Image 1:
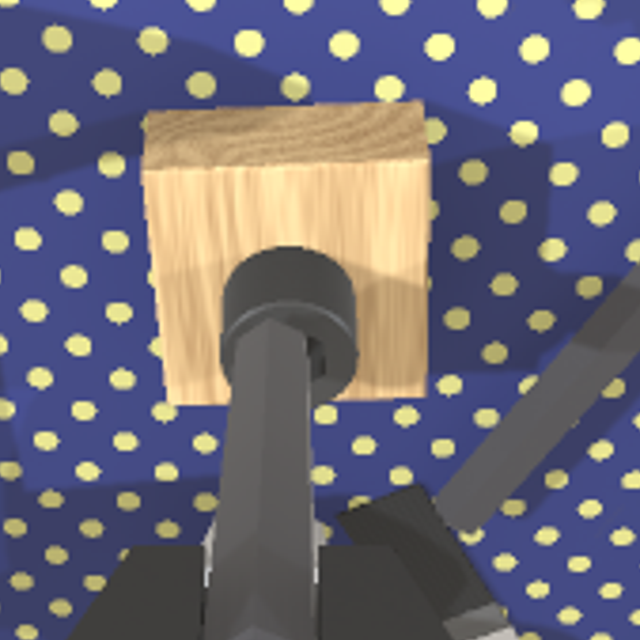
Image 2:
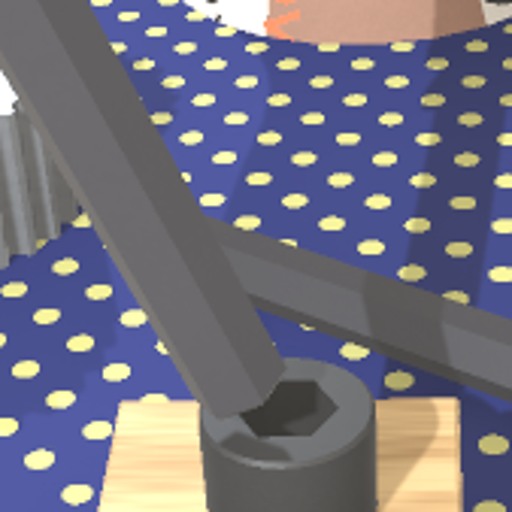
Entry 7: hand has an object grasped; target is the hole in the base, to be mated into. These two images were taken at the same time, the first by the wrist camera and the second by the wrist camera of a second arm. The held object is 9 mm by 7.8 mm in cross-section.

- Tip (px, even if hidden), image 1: [273, 354]
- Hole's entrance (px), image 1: [289, 360]
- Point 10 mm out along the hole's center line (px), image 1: [289, 414]
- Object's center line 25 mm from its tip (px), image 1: [270, 422]
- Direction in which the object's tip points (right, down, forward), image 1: [0.00, -0.32, 0.95]
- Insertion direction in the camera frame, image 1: [0.00, -0.64, 0.77]
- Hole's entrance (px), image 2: [286, 408]
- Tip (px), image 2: [243, 390]
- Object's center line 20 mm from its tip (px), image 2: [142, 211]
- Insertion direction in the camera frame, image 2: [0.09, 0.75, 0.65]
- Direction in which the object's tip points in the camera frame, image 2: [0.44, 0.71, 0.55]
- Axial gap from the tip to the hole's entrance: 3 mm
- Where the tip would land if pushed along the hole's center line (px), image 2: [246, 420]
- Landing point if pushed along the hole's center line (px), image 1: [273, 336]
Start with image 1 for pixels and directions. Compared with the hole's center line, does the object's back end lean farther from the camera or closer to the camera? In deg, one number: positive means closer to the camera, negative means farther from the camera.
21
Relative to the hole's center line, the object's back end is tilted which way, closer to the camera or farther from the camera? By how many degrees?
21 degrees closer
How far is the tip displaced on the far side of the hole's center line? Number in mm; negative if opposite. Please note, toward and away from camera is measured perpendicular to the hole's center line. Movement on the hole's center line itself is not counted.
-3
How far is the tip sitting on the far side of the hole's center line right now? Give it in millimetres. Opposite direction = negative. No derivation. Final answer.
-3
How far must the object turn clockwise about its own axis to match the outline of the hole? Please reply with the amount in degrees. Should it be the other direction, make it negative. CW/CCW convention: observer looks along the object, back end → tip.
3
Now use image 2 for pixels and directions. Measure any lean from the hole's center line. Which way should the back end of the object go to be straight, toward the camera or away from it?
Toward the camera, by 3°.
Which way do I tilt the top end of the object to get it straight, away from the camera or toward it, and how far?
Toward the camera, 3 degrees
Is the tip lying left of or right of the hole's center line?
Left
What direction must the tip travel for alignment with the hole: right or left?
Right
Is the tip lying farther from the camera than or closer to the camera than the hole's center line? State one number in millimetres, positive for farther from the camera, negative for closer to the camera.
-1
